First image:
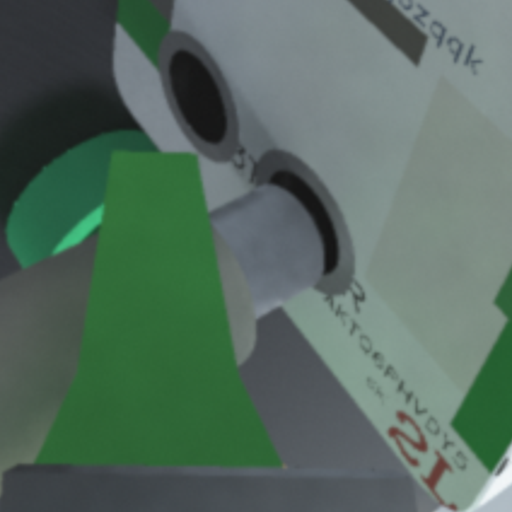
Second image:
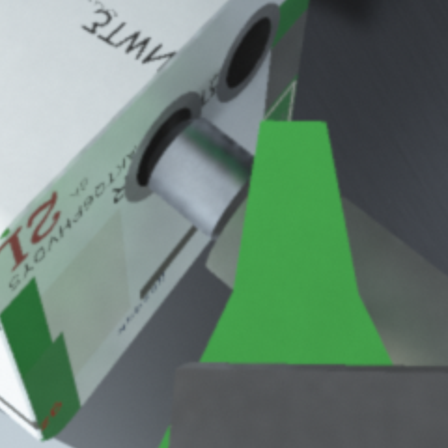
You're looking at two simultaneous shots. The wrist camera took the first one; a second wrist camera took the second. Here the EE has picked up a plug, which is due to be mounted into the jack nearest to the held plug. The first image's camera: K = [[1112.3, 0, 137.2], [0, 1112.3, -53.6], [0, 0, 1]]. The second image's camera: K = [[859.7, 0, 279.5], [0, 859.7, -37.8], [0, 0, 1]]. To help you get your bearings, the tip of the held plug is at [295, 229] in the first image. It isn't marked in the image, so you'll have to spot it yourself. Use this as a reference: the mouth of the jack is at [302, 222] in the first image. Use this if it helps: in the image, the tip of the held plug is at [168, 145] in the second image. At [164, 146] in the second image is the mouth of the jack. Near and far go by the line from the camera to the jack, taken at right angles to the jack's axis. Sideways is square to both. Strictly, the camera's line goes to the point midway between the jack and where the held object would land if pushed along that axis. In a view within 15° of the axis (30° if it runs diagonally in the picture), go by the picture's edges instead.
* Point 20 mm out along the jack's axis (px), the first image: [147, 304]
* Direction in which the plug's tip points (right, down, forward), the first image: [0.79, -0.24, 0.56]
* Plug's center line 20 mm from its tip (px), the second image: [287, 240]
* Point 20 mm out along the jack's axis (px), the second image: [289, 225]
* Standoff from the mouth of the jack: 0.7 mm
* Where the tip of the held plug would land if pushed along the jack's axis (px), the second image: [164, 142]
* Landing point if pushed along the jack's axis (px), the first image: [301, 227]

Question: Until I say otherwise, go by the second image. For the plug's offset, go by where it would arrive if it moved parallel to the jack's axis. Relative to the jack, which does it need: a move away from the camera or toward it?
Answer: away

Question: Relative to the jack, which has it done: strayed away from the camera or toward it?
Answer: toward

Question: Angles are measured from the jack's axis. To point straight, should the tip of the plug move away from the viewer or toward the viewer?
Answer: away

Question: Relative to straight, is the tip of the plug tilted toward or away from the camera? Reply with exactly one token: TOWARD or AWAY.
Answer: TOWARD

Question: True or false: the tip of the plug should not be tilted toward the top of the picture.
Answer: True

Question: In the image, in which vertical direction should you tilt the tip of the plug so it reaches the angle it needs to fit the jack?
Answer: Down

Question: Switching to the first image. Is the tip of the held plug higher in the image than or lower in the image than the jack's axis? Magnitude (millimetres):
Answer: 0.4 mm lower
